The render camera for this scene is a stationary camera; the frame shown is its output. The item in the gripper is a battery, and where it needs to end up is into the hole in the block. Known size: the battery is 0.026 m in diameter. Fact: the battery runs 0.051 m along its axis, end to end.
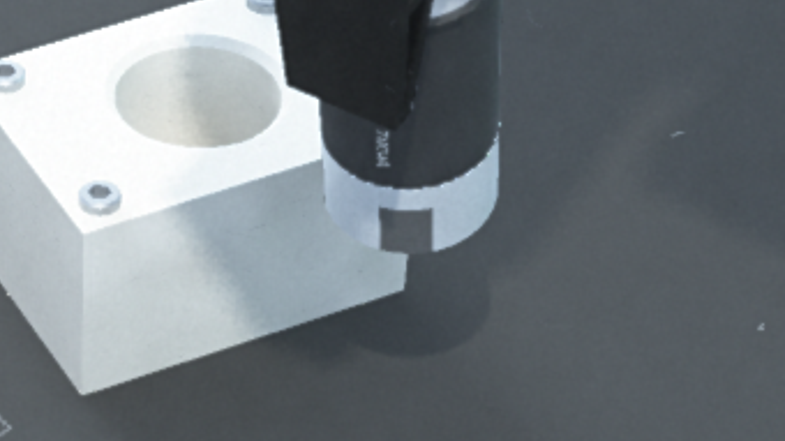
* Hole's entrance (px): (198, 89)
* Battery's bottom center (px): (409, 188)
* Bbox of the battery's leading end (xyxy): [323, 123, 497, 254]
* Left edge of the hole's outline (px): (114, 84)
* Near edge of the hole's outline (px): (192, 141)
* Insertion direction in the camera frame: [0.06, 0.76, 0.65]
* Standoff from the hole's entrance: 4 mm
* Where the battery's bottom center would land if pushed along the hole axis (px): (407, 206)

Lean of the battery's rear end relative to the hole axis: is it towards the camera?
Yes

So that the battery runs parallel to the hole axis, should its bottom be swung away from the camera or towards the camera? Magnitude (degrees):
11° towards

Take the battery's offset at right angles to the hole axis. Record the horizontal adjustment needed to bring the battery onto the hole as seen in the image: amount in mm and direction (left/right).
33 mm left

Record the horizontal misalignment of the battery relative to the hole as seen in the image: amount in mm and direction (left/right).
33 mm right

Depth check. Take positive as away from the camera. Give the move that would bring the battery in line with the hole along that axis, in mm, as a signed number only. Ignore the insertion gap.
+26

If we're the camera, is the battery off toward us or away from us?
toward us

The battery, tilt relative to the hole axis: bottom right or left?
Right

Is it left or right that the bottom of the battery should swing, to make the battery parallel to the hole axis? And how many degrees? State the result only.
4° left
